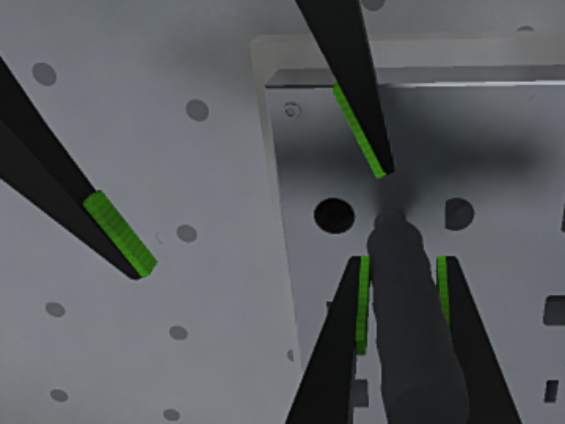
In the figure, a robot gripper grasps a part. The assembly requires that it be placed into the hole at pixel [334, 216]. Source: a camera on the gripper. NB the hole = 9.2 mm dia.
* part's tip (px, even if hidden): (390, 223)
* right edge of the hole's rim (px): (353, 218)
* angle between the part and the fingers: 22.2°
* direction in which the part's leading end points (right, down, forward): [-0.11, -0.41, 0.91]
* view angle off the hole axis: 29.2°
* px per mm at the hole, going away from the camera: 3.6
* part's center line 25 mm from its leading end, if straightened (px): (388, 285)
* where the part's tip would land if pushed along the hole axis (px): (390, 220)
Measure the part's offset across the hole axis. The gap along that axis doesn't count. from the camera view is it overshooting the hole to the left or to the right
to the right
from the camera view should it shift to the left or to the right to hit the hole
to the left
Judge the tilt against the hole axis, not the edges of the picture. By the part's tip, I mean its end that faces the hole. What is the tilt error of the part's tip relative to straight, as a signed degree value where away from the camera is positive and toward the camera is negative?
+3.2°
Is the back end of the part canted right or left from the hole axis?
right
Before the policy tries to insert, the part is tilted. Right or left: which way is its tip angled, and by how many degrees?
Left, 5.9 degrees
